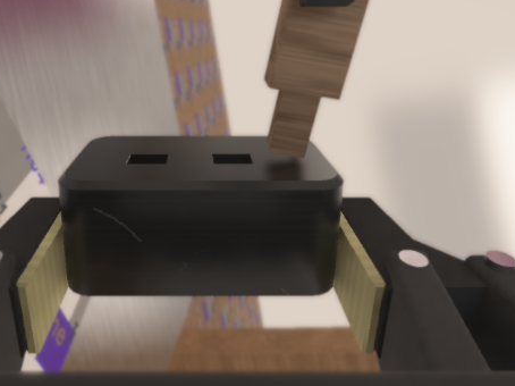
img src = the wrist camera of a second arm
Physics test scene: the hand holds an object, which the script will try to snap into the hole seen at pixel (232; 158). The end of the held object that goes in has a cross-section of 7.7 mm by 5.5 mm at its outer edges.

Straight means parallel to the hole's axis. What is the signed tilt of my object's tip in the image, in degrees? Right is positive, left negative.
-10.1°
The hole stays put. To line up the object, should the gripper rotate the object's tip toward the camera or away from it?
Rotate the tip 3.5° toward the camera.
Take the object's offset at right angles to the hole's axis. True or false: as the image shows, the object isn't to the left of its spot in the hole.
True
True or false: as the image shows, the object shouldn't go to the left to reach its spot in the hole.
False
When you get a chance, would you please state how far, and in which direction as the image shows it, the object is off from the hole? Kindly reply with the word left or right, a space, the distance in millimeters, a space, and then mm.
right 11.3 mm
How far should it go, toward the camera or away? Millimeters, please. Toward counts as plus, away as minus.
+2.6 mm
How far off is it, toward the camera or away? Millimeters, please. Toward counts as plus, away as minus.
-2.6 mm
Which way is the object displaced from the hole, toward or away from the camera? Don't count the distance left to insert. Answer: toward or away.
away
